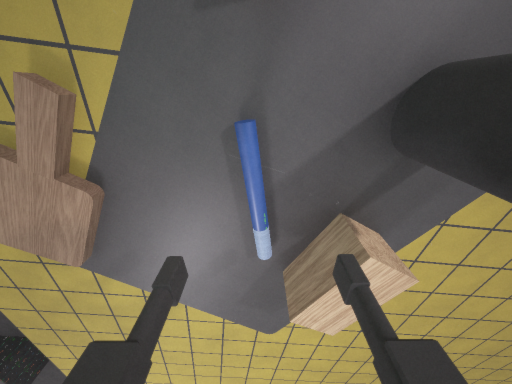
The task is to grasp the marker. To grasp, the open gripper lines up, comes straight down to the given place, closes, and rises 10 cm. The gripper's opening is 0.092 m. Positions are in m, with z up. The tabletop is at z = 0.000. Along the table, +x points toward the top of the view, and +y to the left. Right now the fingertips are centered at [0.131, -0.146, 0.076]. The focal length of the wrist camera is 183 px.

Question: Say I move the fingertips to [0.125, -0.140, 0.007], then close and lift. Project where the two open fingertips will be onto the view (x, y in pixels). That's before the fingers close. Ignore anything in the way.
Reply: [205, 211] and [301, 209]

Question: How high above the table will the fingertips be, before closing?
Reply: 0.007 m

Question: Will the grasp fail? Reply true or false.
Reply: false
